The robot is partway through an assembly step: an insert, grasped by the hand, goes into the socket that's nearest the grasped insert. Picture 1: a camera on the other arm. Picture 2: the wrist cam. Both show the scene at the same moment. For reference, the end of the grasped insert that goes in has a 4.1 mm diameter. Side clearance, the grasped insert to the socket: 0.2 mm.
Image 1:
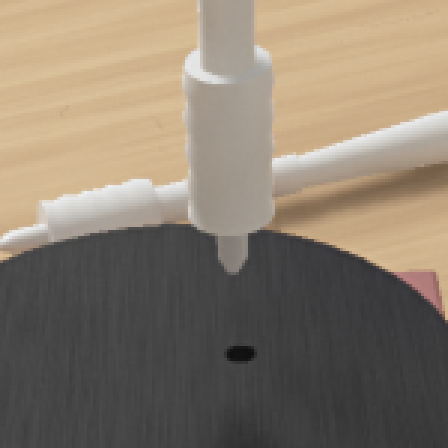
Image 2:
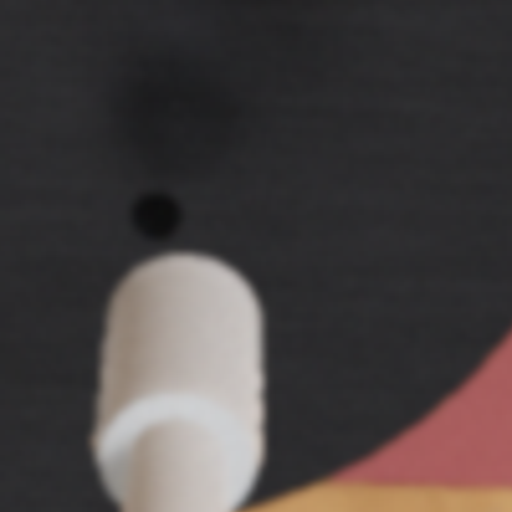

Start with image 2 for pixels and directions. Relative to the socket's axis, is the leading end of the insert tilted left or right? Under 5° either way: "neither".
neither
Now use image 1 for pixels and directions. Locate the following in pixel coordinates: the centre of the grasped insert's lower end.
(232, 270)
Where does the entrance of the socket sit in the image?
(240, 353)
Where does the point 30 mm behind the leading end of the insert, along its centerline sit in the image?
(227, 59)
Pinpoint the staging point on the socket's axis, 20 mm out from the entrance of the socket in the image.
(236, 226)
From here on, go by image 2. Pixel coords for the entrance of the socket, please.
(156, 217)
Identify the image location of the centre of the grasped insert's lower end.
(186, 272)
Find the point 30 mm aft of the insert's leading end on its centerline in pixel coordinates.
(177, 464)
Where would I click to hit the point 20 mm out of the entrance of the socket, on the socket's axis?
(157, 323)
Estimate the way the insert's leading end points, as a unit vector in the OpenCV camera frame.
[0.09, -0.40, 0.91]
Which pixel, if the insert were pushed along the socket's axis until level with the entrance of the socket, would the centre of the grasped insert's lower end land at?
(183, 210)
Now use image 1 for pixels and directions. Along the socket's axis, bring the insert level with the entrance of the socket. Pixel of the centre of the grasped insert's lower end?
(235, 344)
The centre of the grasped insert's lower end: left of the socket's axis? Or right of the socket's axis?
Left
